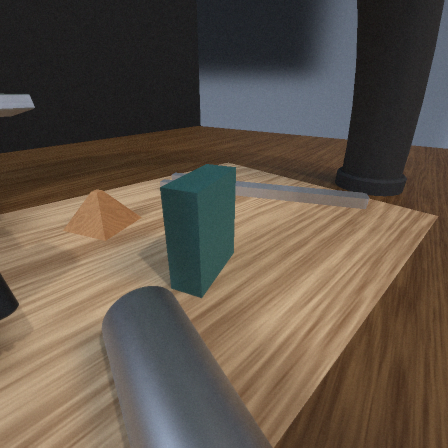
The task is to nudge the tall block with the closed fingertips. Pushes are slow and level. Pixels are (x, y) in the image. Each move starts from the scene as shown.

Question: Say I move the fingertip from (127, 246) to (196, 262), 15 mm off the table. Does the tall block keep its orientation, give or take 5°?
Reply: No.

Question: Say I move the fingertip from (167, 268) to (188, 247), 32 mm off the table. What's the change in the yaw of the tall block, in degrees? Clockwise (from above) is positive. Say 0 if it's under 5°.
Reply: 0

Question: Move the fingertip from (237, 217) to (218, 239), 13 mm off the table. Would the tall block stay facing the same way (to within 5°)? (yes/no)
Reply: yes

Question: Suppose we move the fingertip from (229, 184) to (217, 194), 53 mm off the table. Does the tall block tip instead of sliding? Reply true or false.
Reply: false

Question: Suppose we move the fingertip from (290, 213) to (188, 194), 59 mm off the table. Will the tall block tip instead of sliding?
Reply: Yes

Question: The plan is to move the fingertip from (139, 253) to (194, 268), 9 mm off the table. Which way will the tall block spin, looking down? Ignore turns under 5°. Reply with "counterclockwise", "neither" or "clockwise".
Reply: counterclockwise

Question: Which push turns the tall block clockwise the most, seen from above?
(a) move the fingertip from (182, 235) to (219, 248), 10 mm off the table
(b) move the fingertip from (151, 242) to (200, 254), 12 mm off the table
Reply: (a)
